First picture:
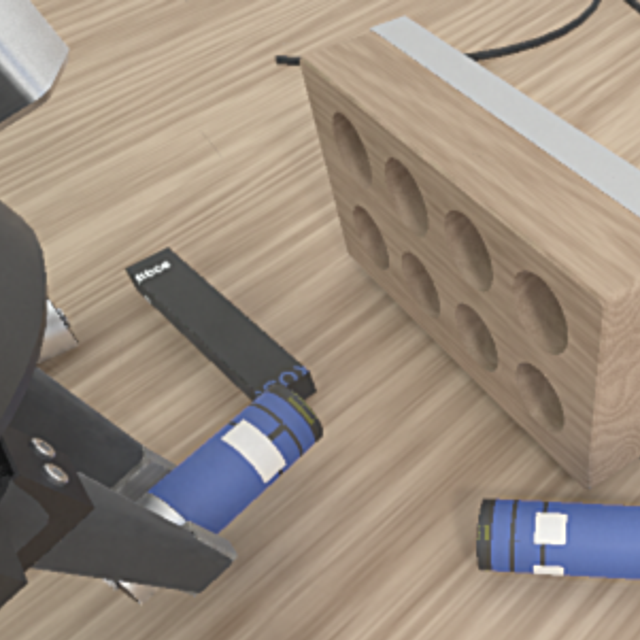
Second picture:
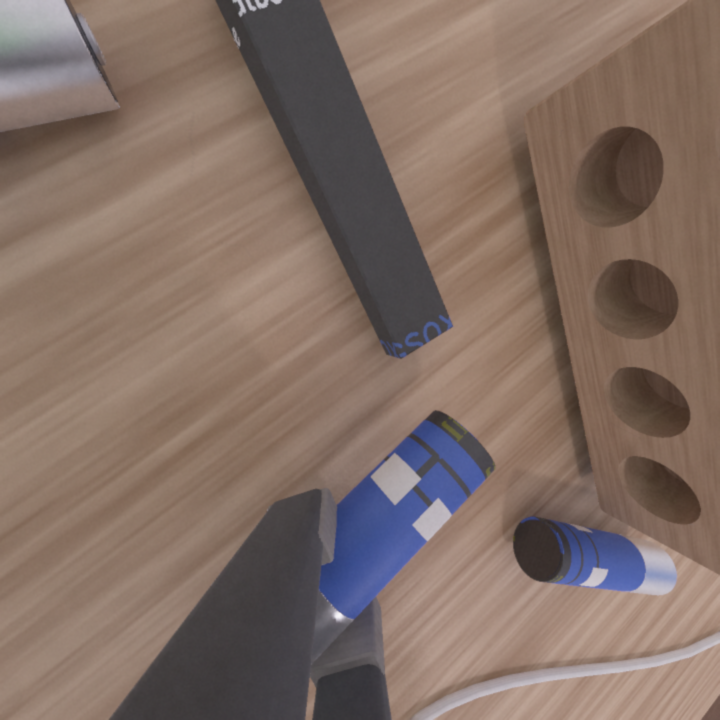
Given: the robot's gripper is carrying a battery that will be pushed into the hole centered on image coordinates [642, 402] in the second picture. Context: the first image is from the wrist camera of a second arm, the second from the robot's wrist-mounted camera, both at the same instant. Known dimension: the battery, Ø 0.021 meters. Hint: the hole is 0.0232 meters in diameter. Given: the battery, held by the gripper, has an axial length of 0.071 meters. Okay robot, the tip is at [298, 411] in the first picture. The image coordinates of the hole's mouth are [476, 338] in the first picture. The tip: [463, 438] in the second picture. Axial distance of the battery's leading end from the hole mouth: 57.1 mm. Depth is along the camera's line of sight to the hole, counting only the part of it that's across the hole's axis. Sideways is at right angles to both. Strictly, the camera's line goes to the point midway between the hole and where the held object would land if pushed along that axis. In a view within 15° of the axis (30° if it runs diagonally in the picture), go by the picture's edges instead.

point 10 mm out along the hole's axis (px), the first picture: [450, 352]
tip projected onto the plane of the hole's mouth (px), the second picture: [611, 355]
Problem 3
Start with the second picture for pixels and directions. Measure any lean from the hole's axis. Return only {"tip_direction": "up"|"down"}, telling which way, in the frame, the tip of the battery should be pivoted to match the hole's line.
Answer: {"tip_direction": "down"}
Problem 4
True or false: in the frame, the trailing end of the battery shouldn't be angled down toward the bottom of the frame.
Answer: True
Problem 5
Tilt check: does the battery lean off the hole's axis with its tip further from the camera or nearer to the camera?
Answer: nearer
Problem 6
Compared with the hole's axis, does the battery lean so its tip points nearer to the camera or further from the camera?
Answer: nearer
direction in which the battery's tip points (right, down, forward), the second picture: [0.74, -0.65, 0.18]
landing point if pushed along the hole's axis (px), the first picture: [452, 329]
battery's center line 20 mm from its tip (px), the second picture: [409, 493]
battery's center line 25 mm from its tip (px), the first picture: [237, 465]
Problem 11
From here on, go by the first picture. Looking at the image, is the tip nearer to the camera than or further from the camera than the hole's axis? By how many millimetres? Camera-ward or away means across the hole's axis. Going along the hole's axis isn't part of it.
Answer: 15.1 mm further
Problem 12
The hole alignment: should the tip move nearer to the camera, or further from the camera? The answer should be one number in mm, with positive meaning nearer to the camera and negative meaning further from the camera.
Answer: 15.1
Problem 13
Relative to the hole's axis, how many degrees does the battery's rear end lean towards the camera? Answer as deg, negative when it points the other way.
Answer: 12
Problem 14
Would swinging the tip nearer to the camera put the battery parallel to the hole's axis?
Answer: yes
